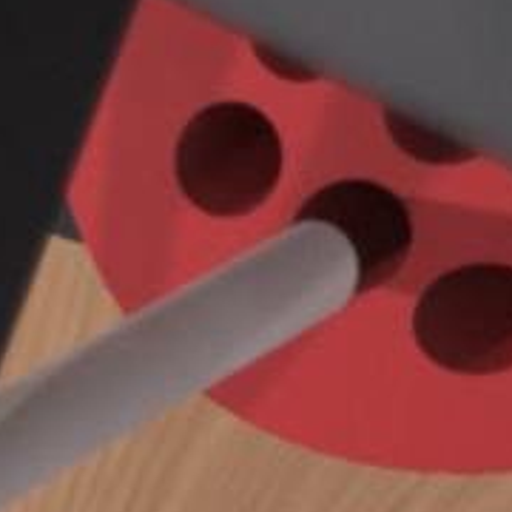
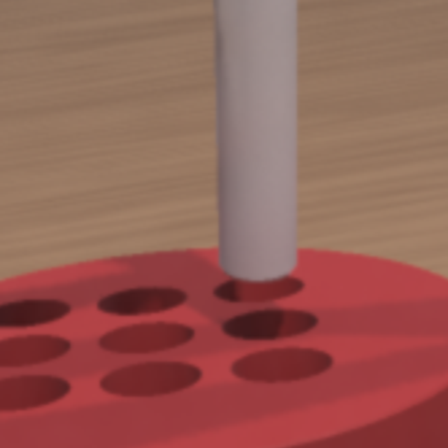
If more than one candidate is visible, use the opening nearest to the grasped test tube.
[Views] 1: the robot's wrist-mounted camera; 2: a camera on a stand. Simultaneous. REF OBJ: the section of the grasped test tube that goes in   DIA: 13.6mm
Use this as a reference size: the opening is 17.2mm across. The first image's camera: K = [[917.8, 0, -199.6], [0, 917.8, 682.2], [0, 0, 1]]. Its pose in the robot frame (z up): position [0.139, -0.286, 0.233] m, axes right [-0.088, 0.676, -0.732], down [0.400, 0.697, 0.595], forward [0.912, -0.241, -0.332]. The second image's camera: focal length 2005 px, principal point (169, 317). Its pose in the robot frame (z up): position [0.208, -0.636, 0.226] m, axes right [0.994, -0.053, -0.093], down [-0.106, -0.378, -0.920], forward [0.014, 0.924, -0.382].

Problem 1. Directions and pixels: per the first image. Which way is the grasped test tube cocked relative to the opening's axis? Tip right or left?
right

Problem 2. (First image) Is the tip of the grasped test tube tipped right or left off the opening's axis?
right

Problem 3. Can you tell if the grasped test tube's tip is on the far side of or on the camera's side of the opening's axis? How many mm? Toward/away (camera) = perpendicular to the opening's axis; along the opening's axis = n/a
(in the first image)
1.2 mm to the camera's side

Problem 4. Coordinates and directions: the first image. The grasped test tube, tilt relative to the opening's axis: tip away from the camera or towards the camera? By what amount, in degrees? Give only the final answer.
5 deg towards

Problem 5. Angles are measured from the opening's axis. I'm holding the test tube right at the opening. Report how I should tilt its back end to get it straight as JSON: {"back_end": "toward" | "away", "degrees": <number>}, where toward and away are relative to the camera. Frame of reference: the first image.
{"back_end": "toward", "degrees": 5}
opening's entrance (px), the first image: (348, 238)
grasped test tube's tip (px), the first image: (317, 267)
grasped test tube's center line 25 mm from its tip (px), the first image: (191, 339)
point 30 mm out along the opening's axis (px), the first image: (246, 343)
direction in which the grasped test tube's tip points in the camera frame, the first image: [0.83, -0.50, 0.24]
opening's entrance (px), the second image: (269, 324)
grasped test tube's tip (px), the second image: (257, 265)
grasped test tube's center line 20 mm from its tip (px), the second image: (256, 163)
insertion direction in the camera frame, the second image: [0.10, 0.95, 0.31]
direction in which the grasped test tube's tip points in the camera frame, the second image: [0.03, 0.86, 0.51]
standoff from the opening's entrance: 11.0 mm
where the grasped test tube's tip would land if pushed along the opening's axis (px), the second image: (263, 325)
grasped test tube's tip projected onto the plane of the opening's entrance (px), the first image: (352, 231)

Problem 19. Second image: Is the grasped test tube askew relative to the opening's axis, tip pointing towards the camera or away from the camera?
away

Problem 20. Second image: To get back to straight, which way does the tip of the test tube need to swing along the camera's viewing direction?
Toward the camera
